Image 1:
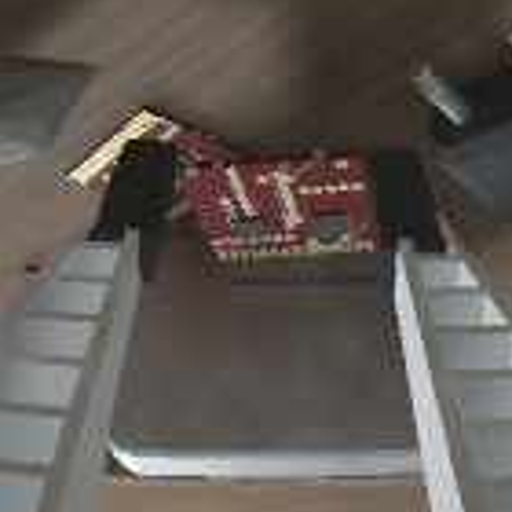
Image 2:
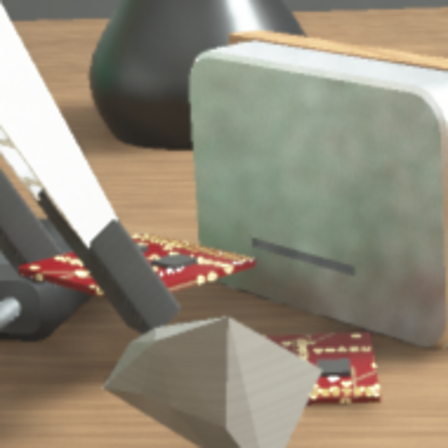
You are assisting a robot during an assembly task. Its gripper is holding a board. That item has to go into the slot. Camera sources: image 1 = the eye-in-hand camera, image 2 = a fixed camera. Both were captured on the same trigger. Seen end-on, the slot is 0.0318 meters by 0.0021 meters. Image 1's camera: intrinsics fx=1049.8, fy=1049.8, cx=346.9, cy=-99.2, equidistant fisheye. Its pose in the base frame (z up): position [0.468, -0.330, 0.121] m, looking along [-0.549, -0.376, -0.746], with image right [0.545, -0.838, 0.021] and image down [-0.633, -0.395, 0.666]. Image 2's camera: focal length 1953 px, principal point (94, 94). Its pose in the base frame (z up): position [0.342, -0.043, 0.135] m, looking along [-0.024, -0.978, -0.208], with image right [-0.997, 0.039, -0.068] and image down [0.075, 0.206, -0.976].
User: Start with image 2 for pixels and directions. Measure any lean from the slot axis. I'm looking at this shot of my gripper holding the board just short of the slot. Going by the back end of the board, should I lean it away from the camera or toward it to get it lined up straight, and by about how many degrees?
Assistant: Away from the camera, 7°

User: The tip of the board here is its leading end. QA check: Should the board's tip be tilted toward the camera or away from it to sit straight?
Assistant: The tip should be tilted 7° toward the camera.
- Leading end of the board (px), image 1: (299, 252)
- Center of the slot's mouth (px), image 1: (302, 280)
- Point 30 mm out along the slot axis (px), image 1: (293, 210)
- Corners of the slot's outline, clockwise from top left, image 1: (230, 277), (376, 274), (376, 283), (229, 286)
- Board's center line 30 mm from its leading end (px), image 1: (269, 175)
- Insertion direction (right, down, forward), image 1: [0.02, 0.75, 0.67]
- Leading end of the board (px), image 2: (199, 248)
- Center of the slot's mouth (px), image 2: (301, 256)
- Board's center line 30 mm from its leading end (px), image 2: (90, 279)
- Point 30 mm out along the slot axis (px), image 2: (191, 289)
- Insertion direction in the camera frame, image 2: [0.80, -0.18, 0.57]
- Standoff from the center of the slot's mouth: 26.6 mm
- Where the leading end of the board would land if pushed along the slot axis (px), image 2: (296, 220)
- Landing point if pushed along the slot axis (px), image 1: (307, 311)
